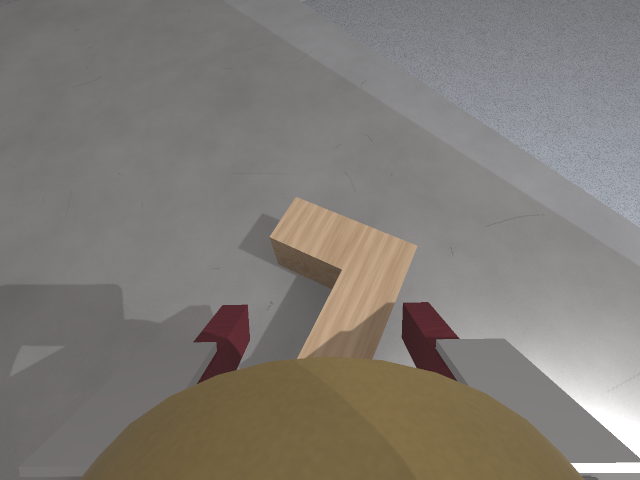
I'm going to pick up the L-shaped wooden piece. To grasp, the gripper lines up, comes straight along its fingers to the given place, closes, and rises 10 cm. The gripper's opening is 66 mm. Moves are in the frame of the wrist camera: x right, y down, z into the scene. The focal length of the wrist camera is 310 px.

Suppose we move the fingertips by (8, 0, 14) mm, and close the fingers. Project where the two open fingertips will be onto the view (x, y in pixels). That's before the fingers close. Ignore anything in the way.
(272, 312) and (409, 310)

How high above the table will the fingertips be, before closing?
21 mm

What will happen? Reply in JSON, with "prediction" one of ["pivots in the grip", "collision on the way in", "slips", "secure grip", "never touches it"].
{"prediction": "secure grip"}

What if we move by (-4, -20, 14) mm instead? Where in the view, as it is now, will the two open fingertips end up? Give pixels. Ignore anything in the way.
(247, 271) and (384, 269)

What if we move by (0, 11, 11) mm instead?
(255, 338) and (395, 336)
